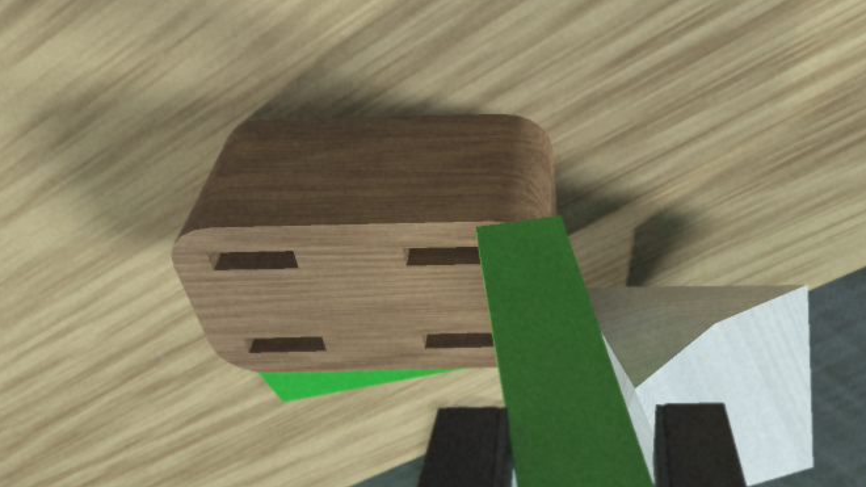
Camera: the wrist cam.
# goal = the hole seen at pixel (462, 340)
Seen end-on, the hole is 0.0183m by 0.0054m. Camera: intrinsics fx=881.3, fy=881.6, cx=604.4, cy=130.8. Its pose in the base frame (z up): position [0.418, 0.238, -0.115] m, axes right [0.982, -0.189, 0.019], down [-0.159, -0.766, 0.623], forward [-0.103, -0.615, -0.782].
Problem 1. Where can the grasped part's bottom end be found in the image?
(519, 229)
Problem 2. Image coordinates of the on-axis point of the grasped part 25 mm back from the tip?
(537, 300)
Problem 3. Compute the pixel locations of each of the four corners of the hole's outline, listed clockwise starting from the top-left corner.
(421, 334), (500, 332), (502, 347), (424, 348)
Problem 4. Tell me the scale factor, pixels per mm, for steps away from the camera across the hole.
2.7
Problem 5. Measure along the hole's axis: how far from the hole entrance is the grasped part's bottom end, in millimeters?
5.7 mm
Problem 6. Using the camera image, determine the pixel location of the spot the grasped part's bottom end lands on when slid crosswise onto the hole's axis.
(459, 360)
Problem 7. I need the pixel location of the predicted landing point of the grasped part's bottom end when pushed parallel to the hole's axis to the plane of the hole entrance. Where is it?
(520, 209)
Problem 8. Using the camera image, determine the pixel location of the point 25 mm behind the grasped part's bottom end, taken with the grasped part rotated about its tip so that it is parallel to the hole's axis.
(511, 329)
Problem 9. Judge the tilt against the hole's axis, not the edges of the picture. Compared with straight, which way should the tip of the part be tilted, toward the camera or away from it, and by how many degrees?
Toward the camera, 16°
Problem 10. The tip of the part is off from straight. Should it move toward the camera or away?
toward
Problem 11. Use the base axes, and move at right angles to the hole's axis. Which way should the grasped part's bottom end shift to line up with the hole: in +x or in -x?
-x
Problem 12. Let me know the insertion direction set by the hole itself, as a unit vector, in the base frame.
[0.00, 0.00, -1.00]
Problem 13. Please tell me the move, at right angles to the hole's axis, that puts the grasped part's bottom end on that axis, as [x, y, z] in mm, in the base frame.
[-23.7, -38.1, 0.0]
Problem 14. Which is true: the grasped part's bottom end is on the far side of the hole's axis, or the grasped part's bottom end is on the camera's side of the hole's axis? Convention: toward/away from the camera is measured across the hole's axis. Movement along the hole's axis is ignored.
Camera's side
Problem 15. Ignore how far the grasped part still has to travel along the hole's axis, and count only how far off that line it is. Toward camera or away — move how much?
43.8 mm away from the camera.
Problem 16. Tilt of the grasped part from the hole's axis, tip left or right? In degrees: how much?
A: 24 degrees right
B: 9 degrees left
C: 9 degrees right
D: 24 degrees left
B
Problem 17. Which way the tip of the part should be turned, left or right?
It should be turned to the right.
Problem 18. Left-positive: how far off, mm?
-9.4 mm
